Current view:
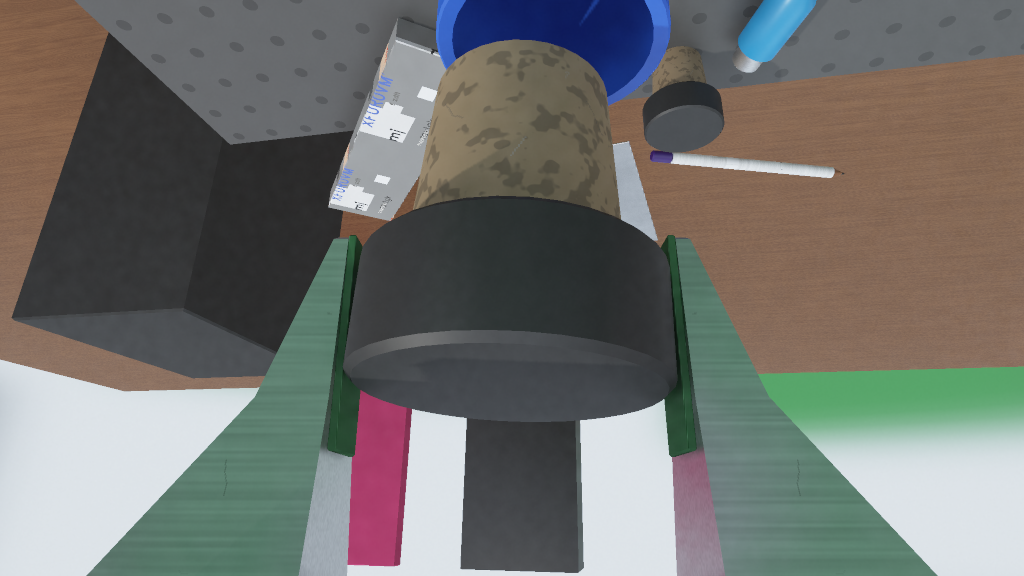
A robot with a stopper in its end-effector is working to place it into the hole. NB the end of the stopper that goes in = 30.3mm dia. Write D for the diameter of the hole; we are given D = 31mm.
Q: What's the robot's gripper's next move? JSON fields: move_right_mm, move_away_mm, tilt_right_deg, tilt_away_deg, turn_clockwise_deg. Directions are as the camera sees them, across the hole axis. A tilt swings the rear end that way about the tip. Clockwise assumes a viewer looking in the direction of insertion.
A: {"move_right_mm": 4.7, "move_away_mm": -5.8, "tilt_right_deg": 1, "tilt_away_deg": 2, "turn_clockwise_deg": 0}
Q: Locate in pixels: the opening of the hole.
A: (551, 47)
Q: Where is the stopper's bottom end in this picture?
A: (521, 105)
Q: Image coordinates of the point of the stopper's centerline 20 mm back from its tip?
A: (517, 212)
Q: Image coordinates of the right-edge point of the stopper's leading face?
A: (606, 106)
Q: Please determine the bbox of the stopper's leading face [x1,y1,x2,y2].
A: [437, 40, 607, 155]
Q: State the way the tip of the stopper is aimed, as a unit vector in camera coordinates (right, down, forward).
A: [0.04, -0.92, 0.40]
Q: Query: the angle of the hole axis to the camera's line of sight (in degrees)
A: 46.6°
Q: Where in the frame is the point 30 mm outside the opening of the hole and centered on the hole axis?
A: (553, 218)
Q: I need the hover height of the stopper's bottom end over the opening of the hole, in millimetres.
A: 6.4 mm
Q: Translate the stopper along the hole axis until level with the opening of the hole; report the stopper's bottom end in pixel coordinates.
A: (522, 73)
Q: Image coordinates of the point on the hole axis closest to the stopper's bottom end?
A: (552, 80)
